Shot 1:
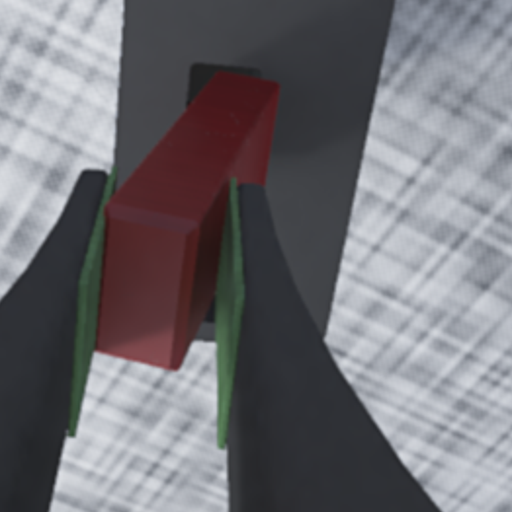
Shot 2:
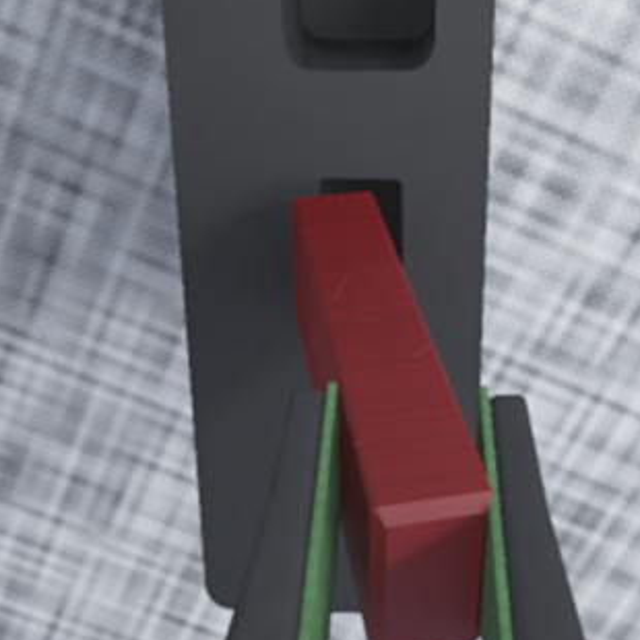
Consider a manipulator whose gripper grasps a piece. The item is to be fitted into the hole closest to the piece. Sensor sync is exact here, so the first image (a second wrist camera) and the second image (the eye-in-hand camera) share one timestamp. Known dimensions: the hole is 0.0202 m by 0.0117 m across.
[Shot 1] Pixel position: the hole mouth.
(219, 118)

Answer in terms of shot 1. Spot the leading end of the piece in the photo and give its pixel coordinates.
(242, 128)

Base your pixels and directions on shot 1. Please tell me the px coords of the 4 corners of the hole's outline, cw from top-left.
(191, 63), (260, 70), (246, 170), (181, 164)

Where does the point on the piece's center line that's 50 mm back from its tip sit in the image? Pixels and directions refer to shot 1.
(161, 259)

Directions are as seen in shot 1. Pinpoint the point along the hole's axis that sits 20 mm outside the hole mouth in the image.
(218, 180)

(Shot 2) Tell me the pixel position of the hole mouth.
(360, 246)

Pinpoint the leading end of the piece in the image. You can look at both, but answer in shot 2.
(332, 252)

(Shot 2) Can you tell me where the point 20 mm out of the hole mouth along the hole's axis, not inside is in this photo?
(352, 307)

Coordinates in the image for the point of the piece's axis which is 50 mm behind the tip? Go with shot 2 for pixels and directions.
(411, 517)

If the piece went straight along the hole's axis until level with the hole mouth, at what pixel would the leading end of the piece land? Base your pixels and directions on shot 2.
(333, 245)

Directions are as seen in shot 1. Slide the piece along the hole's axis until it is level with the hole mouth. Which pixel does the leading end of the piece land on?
(241, 121)

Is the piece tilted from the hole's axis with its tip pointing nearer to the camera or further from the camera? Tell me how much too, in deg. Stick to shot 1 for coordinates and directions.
Further, 11 degrees

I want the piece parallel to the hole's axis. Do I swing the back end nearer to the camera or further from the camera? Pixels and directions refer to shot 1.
Further

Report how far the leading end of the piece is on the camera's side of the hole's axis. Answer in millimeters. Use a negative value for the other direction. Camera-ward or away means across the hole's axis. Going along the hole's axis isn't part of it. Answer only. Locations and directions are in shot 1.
-0.6

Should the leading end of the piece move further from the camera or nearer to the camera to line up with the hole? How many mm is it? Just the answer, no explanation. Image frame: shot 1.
Nearer, 0.6 mm

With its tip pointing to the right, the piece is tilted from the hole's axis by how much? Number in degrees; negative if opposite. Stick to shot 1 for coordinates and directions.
+12

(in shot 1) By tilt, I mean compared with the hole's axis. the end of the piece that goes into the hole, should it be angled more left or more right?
left
